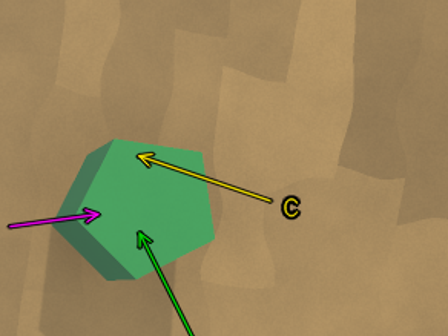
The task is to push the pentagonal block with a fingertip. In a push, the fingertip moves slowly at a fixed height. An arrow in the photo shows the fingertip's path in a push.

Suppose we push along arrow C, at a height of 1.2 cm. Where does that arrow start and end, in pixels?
From [270, 201] to [139, 155]

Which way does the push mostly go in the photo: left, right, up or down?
left

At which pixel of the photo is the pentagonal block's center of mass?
[132, 210]

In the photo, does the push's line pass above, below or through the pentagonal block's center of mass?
Above it

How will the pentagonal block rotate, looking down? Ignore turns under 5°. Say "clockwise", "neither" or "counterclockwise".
counterclockwise
